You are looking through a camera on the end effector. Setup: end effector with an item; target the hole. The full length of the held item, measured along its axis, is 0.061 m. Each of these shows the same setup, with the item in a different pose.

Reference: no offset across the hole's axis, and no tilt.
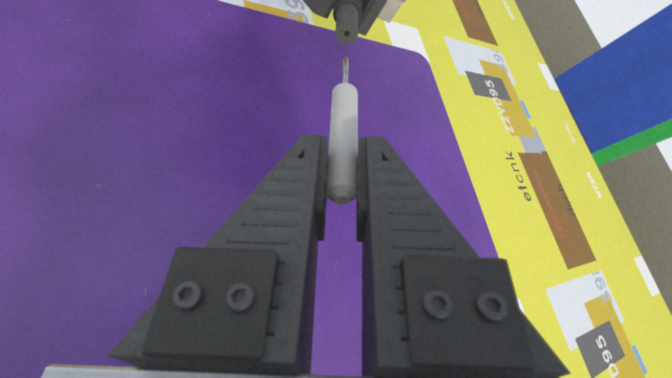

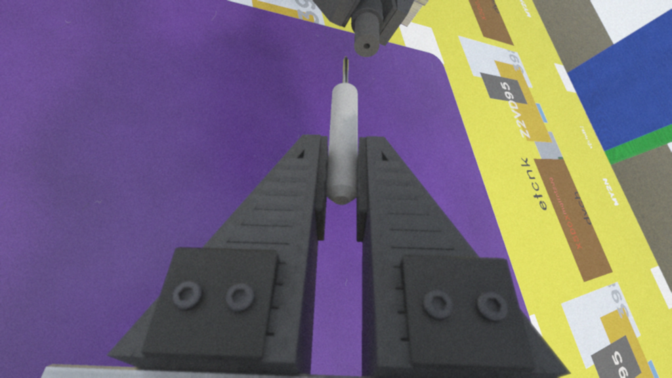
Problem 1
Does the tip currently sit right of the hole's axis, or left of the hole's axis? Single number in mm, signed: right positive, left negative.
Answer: -7
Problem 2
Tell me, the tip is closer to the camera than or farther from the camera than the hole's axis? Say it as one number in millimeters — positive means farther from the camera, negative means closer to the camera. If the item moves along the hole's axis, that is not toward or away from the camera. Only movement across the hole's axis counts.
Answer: 4
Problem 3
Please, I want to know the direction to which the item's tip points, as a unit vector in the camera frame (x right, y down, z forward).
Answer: [0.04, -0.81, 0.59]

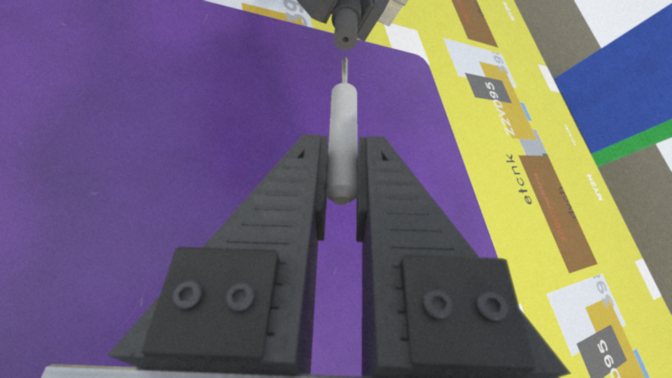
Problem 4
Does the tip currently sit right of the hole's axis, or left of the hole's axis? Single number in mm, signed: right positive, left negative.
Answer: 0
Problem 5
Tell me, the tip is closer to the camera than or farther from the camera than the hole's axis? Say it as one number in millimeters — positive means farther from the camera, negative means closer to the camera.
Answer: 0
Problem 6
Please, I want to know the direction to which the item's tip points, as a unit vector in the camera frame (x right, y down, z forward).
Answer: [0.03, -0.81, 0.59]

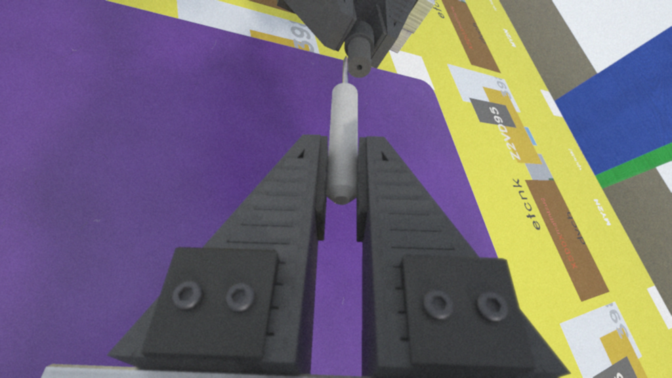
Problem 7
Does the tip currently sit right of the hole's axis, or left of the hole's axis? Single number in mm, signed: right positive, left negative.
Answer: -5
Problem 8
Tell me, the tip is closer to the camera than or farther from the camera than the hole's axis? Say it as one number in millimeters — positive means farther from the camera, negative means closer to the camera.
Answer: -5
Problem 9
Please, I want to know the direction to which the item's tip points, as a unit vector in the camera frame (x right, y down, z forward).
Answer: [0.04, -0.81, 0.59]

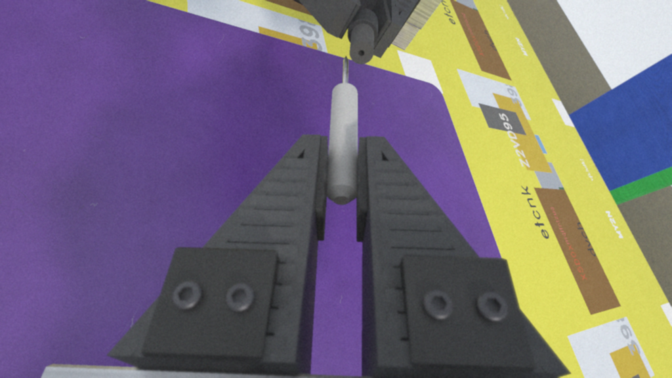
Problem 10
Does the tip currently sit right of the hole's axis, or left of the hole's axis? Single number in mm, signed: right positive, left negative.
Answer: -5
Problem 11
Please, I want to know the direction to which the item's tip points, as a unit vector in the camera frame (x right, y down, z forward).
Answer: [0.04, -0.81, 0.59]

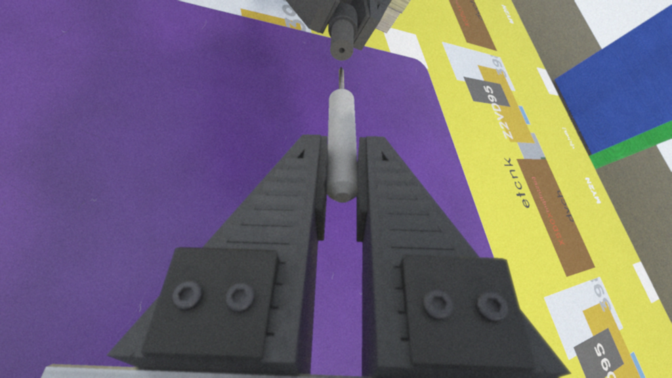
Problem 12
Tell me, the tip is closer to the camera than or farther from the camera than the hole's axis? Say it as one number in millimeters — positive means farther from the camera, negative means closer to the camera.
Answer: 1
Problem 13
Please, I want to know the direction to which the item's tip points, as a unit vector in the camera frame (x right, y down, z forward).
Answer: [0.00, -0.75, 0.66]

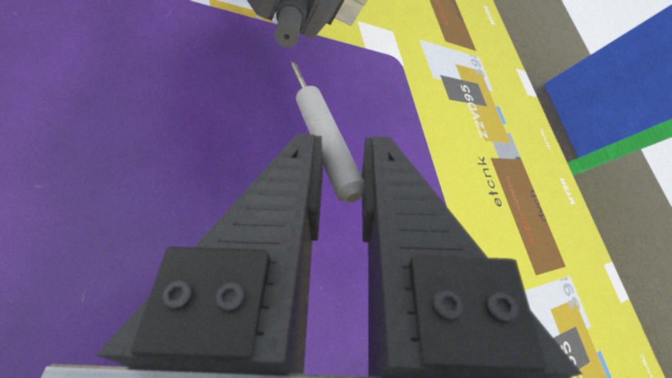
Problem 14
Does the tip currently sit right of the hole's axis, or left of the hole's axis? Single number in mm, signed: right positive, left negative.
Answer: 4
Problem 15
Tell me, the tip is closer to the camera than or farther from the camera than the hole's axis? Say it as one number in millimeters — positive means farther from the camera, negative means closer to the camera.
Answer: 0
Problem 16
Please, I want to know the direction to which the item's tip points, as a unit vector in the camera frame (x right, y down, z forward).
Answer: [-0.33, -0.76, 0.56]

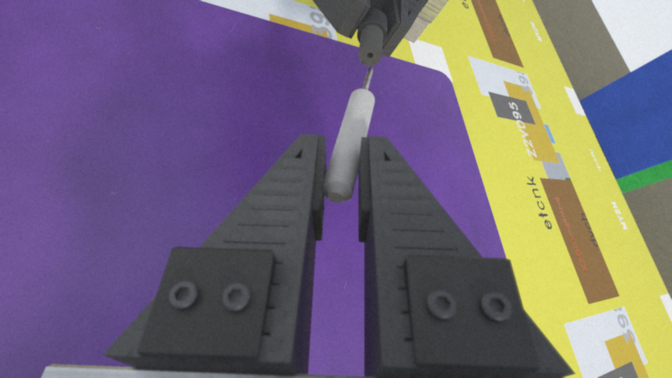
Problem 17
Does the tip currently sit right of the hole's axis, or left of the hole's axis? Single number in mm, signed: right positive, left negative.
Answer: 1
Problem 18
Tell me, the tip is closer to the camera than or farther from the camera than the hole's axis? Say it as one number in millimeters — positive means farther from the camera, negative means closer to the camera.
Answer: 0
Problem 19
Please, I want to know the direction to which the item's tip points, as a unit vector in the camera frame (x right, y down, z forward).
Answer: [0.21, -0.75, 0.63]
